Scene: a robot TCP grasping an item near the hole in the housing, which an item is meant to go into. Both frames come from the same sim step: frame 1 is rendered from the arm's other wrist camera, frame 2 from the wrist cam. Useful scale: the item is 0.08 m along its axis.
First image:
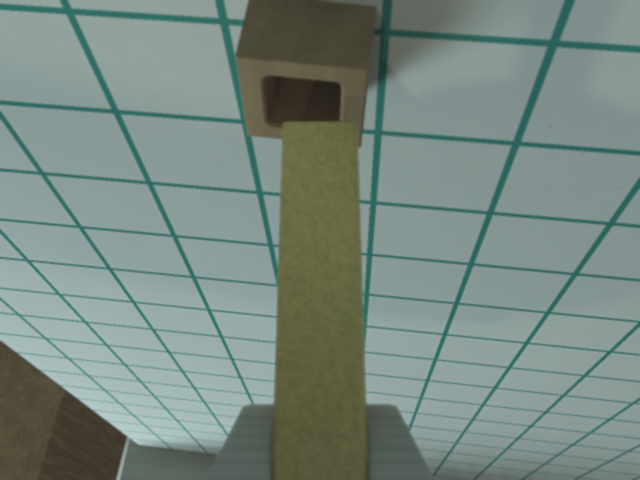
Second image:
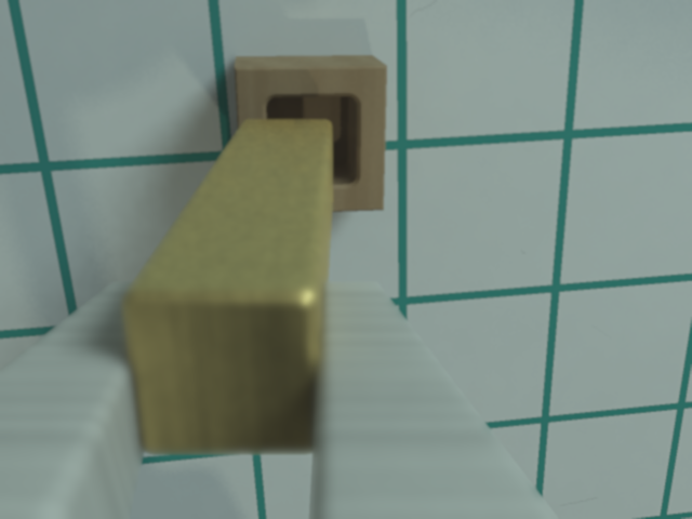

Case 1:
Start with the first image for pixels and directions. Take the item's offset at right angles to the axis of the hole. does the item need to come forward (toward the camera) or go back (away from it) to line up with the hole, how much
back, 2 mm

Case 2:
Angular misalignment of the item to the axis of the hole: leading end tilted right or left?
left

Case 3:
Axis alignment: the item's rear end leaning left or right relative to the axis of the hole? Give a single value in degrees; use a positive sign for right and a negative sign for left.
+7
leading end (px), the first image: [319, 141]
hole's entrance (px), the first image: [302, 105]
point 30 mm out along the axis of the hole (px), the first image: [284, 211]
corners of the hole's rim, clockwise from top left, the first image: [262, 76], [341, 84], [339, 132], [267, 125]
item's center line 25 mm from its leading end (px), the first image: [319, 236]
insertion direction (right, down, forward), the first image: [0.12, -0.88, 0.46]
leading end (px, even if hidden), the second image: [288, 163]
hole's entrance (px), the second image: [312, 142]
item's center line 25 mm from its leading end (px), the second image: [276, 201]
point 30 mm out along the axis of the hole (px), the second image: [327, 182]
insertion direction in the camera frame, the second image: [-0.12, -0.37, 0.92]
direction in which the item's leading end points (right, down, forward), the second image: [0.00, -0.36, 0.93]
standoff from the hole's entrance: 11 mm
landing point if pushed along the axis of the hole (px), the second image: [285, 149]
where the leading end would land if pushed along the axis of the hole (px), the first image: [325, 104]
